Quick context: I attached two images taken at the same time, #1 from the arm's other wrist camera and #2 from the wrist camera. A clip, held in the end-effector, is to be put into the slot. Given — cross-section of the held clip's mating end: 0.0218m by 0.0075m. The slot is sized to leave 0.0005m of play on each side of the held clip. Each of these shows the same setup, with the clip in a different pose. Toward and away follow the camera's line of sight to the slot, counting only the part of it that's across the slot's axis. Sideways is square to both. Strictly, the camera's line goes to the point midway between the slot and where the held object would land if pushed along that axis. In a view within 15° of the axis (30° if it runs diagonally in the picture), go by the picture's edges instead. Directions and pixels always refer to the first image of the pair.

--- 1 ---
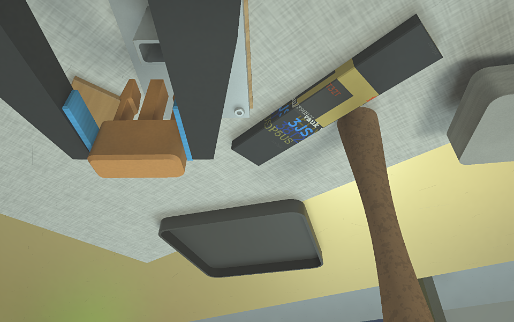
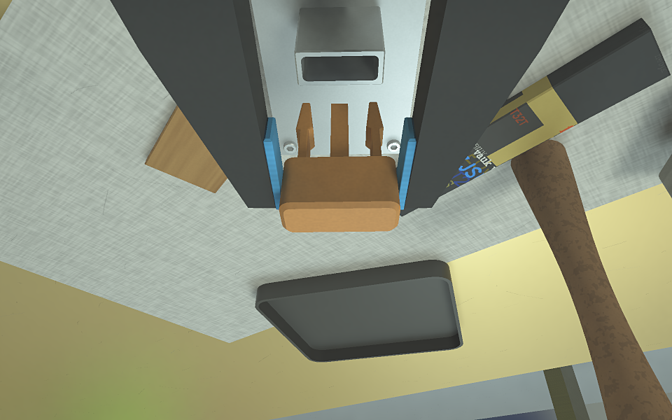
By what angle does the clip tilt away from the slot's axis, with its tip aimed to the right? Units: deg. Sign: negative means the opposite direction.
0
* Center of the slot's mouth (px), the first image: (170, 52)
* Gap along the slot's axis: 20 mm

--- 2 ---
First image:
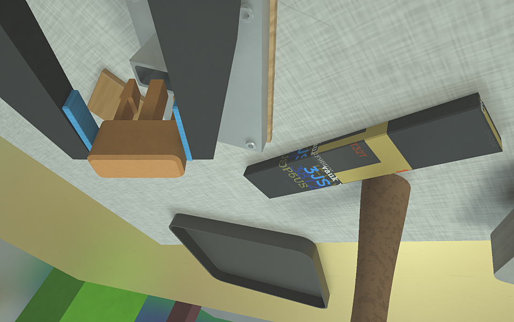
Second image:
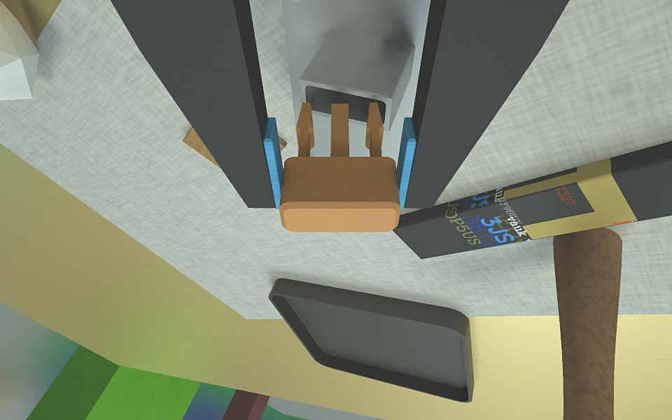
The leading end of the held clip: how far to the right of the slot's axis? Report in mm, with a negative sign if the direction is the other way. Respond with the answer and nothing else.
0
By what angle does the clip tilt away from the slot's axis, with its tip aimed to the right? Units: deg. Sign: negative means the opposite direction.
-14
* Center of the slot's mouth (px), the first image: (165, 80)
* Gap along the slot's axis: 3 mm

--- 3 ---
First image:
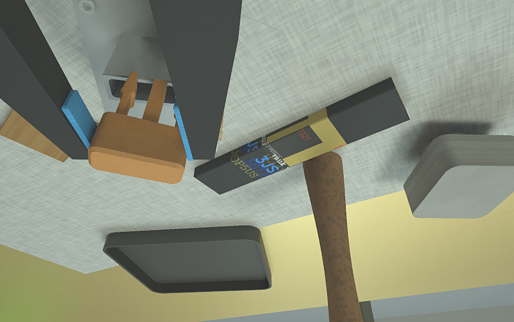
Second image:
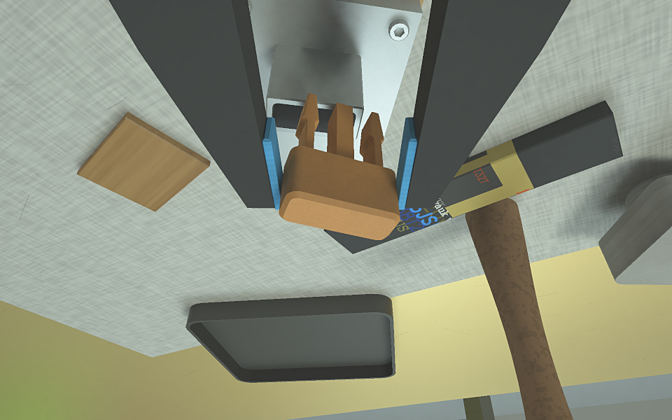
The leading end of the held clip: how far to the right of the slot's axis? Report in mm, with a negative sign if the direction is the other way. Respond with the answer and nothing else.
5
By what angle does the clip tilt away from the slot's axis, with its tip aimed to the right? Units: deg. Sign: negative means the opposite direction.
0
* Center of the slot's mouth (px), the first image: (143, 91)
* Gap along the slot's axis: 2 mm

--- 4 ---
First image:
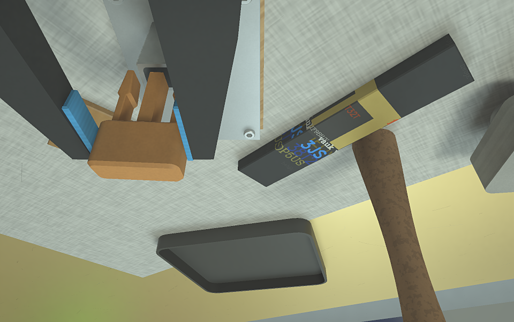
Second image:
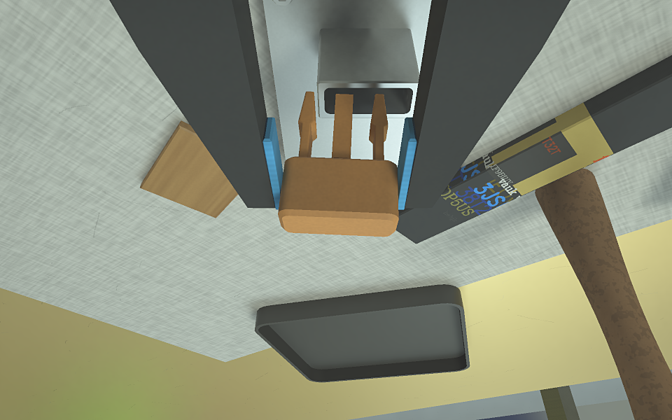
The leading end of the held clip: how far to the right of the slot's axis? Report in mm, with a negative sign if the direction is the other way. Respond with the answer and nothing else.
-6
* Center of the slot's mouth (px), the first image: (178, 77)
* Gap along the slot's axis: 1 mm

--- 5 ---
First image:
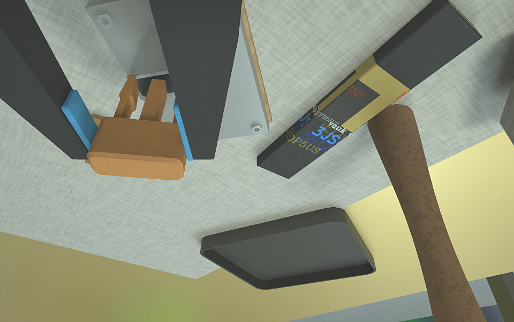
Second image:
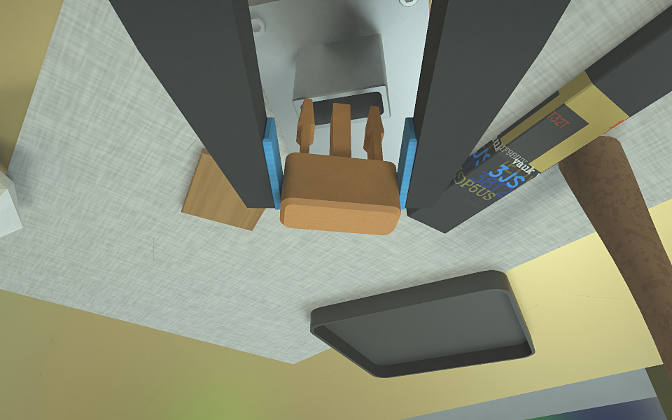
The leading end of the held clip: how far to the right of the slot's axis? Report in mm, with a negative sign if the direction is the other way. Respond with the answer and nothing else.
-2
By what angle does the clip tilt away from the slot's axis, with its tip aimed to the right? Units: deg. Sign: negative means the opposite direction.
0
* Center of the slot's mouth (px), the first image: (166, 83)
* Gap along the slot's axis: 5 mm
